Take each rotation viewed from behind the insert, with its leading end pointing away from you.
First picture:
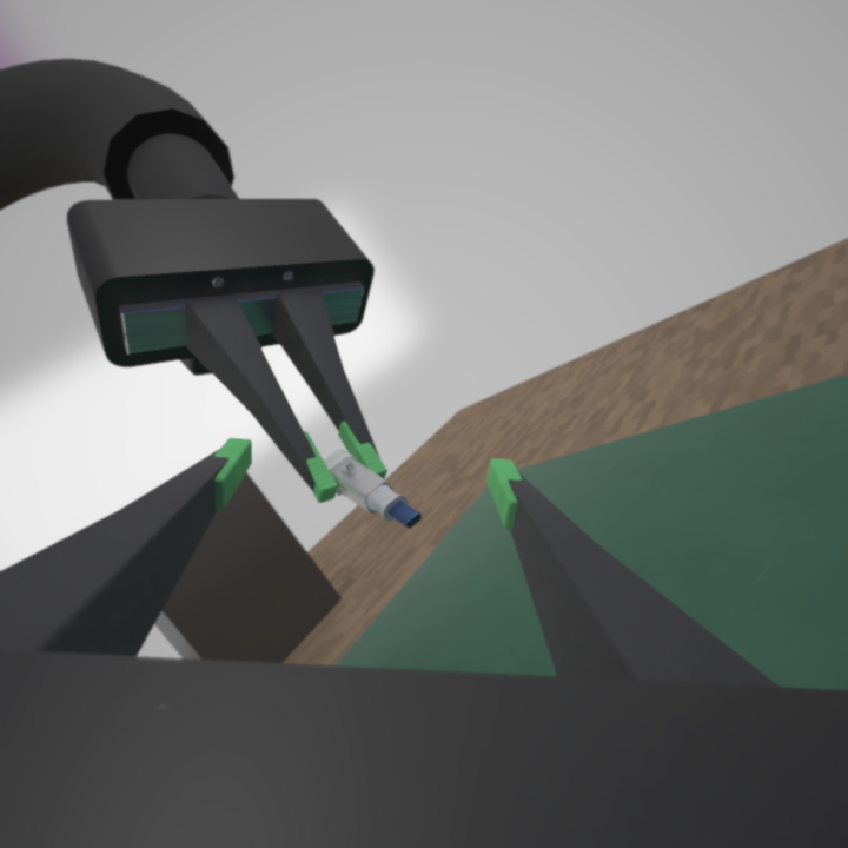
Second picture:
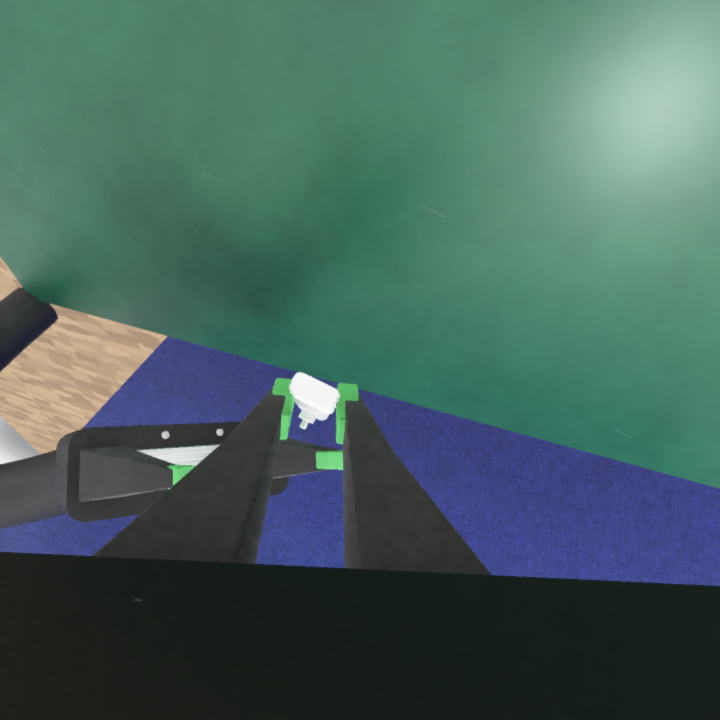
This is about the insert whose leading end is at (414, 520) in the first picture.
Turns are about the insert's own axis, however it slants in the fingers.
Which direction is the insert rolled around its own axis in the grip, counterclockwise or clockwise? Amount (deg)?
22 degrees clockwise
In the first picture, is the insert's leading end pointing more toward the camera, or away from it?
toward
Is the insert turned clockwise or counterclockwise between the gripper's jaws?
clockwise
